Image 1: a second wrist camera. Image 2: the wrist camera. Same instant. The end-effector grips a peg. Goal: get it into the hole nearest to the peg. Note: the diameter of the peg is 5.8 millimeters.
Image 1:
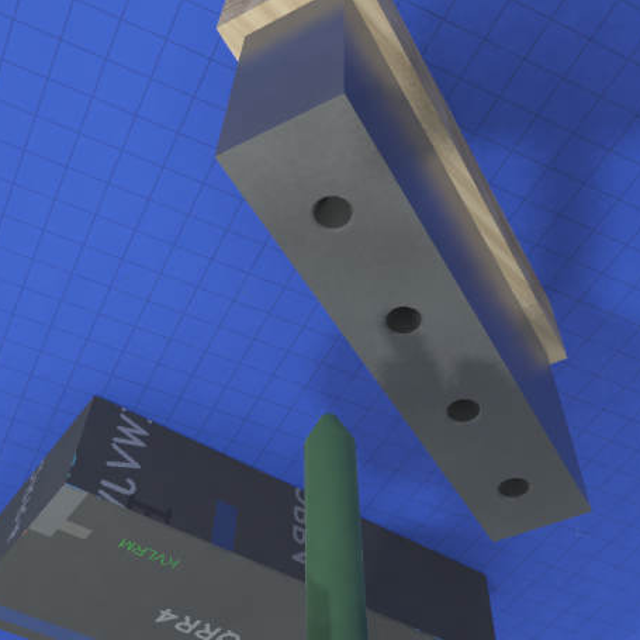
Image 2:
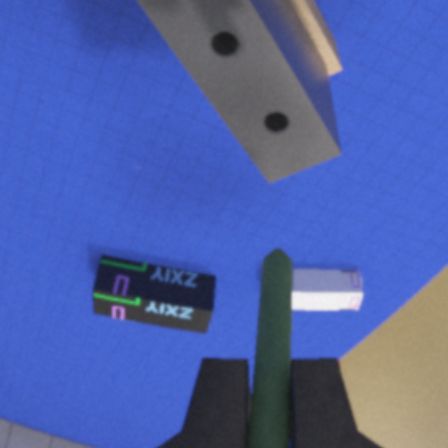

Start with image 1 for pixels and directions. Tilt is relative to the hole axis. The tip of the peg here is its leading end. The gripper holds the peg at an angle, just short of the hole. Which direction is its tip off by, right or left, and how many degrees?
Left, 3 degrees

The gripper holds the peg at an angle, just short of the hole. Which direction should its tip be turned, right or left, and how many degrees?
Right, 3 degrees

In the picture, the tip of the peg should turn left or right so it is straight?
right

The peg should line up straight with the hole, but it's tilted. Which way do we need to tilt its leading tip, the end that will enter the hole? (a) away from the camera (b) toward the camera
a
